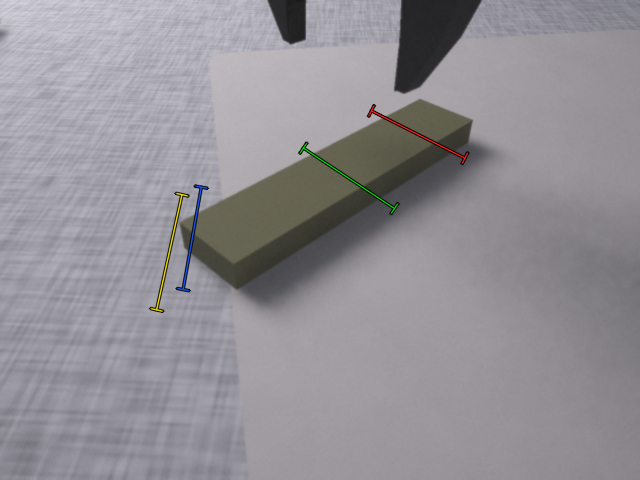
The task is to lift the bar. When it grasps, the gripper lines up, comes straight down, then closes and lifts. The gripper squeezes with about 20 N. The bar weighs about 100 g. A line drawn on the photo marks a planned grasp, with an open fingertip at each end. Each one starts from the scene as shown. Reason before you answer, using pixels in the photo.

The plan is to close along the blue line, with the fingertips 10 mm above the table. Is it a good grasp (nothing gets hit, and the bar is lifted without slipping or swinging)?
Open fingertips: (201, 187) and (183, 289)
Way in: clear.
The fingers overlap it by 5 mm from their tips.
They meet a corner or a slope.
That's too steep for friction to hold.
Answer: No.

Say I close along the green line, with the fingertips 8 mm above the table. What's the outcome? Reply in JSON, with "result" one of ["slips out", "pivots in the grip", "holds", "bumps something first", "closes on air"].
Open fingertips: (303, 148) and (394, 208)
Way in: clear.
The fingers overlap it by 7 mm from their tips.
Width at the pads: 40 mm
Once gripped, the pads press on it about 5° from head-on.
Weight: about 100 g
Center of mass: (345, 176), 0 mm horizontally from the middle of where it's gripped
The pads can hold that.
Answer: {"result": "holds"}

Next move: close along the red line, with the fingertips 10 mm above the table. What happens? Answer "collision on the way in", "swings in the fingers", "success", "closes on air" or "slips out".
Open fingertips: (371, 110) and (464, 158)
Way in: clear.
The fingers overlap it by 5 mm from their tips.
Width at the pads: 40 mm
Once gripped, the pads press on it about 5° from head-on.
Weight: about 100 g
Center of mass: (345, 176), 62 mm horizontally from the middle of where it's gripped
The pads can hold that.
Answer: success
